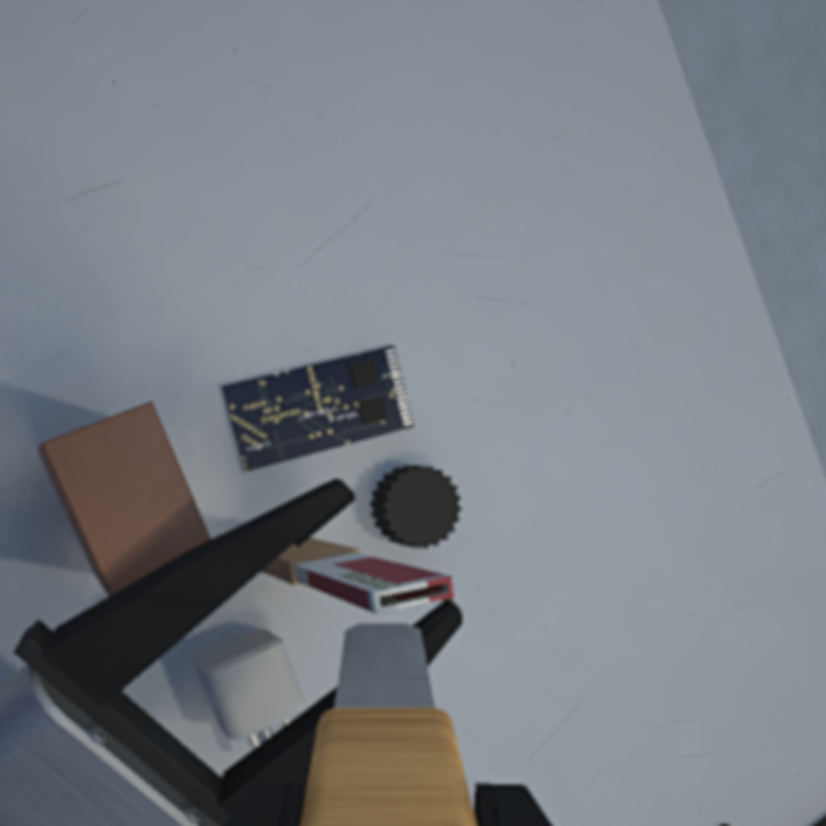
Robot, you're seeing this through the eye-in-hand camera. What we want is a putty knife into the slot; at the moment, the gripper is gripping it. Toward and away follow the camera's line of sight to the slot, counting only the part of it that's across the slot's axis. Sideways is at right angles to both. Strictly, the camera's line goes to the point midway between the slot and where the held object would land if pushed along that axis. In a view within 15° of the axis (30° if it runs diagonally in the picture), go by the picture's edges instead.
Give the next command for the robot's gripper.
Tilt the putty knife's back end 11° up in the image and 17° farther from the camera, pivoting on its tip. Turn it 8° counterclockwise, as seen from its back end. Shift the putty knife 10 mm up in the image and 6 mm farther from the camera. Then slide it straight in.
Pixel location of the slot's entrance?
[414, 594]
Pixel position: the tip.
[382, 625]
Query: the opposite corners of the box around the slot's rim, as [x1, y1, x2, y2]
[379, 582, 449, 607]
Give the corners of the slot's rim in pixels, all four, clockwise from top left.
[379, 596], [447, 582], [449, 593], [380, 607]
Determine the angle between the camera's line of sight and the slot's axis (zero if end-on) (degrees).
23°
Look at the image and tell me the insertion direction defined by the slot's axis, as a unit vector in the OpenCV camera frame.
[-0.35, -0.07, 0.93]
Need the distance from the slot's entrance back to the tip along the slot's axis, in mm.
3 mm
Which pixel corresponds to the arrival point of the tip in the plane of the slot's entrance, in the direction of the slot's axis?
[378, 623]
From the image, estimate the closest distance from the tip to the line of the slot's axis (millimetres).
11 mm
